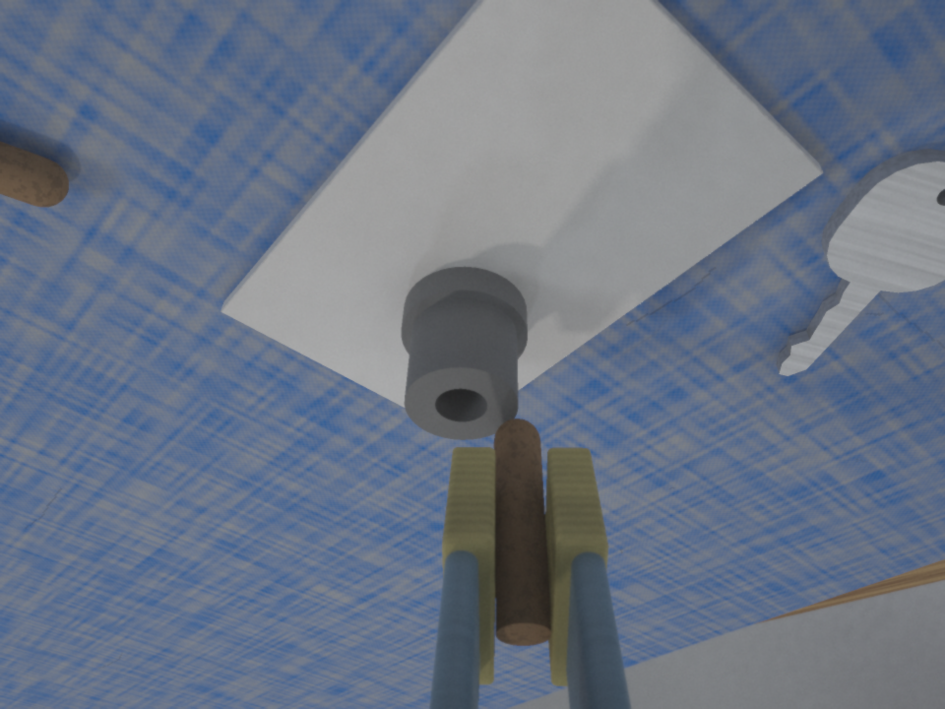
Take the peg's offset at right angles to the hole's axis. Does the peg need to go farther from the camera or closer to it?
Closer to the camera, by 5 mm.
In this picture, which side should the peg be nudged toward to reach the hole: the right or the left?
It should be nudged toward the left.
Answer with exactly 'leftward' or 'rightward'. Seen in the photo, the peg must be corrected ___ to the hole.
leftward
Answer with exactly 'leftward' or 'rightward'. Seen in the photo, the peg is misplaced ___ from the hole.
rightward
